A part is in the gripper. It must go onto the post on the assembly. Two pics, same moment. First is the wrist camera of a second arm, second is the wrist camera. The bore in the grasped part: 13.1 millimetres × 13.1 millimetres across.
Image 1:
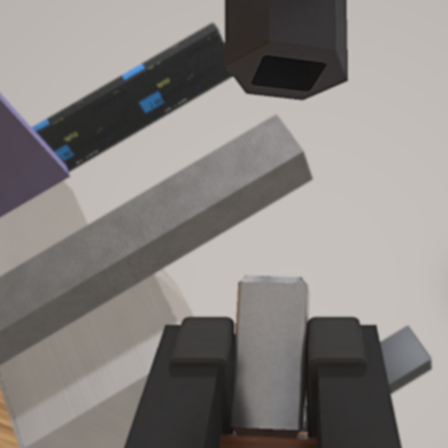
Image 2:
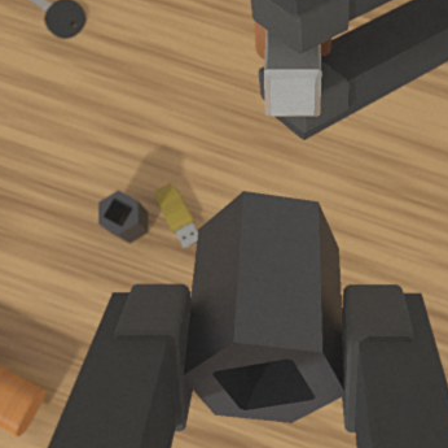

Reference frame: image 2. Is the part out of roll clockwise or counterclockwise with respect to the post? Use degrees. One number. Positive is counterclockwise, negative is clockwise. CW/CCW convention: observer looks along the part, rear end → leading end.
18
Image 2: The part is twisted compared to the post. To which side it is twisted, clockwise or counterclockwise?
Counterclockwise
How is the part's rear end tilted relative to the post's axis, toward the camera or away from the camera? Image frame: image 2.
away
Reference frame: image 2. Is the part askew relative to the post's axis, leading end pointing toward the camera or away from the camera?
toward
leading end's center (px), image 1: [287, 74]
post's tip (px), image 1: [275, 280]
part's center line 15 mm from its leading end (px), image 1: [287, 6]
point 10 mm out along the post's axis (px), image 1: [278, 228]
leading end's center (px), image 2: [269, 237]
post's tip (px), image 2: [292, 97]
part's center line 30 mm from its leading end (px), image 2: [265, 381]
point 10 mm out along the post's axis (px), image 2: [292, 125]
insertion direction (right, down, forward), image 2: [0.02, -0.73, 0.68]
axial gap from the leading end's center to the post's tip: 43.5 mm
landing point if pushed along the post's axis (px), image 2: [274, 96]
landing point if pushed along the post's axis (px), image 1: [278, 283]
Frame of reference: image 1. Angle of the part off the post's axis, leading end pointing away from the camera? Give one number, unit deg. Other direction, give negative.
0
